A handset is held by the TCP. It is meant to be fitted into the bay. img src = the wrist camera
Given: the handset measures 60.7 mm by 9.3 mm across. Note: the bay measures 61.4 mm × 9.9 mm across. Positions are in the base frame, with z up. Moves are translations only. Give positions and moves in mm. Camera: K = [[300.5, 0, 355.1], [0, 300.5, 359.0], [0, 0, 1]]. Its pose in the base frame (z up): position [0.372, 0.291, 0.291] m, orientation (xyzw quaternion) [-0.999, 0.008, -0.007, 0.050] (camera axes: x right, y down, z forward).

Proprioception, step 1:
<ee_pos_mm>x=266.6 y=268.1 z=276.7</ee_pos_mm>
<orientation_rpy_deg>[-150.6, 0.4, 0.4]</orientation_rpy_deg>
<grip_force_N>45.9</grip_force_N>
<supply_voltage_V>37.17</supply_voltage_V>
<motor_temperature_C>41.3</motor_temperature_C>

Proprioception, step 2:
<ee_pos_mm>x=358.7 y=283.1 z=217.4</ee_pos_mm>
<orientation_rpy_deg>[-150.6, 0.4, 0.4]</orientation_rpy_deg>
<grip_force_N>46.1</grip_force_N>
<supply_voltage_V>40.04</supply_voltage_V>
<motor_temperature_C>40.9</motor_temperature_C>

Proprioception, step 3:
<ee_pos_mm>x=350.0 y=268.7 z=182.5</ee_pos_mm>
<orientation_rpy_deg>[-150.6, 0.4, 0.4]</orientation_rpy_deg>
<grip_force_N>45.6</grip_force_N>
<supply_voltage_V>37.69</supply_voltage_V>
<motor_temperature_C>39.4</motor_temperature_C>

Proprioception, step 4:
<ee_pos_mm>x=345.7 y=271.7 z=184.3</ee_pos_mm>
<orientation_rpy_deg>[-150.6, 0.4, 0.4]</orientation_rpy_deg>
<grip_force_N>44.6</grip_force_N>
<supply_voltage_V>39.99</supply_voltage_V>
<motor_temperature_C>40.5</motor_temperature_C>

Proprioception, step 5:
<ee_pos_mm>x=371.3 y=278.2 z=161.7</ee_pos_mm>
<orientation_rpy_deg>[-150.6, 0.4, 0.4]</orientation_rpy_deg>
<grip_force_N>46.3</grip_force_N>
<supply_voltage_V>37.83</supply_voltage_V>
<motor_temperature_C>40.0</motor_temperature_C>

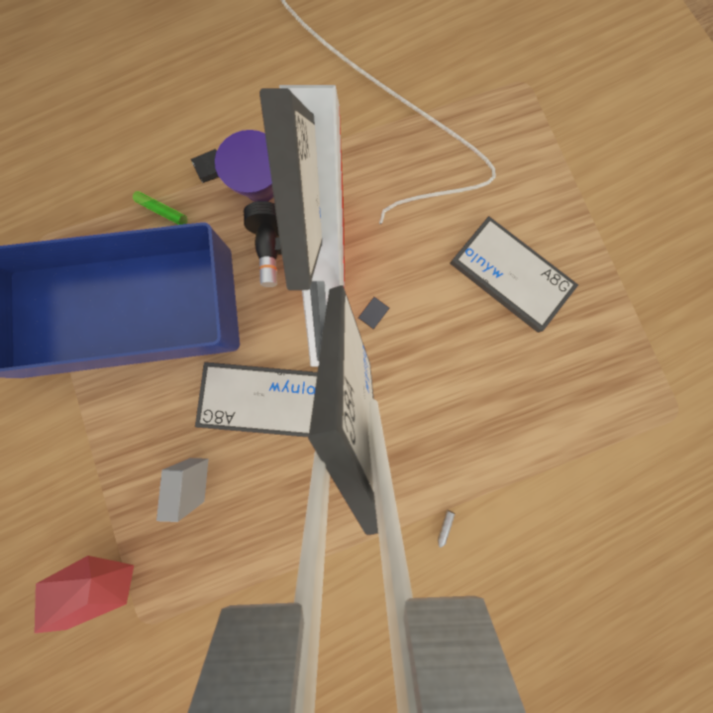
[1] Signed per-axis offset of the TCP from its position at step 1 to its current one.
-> x=104.7 y=10.1 z=-115.0

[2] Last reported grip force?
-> 46.3 N
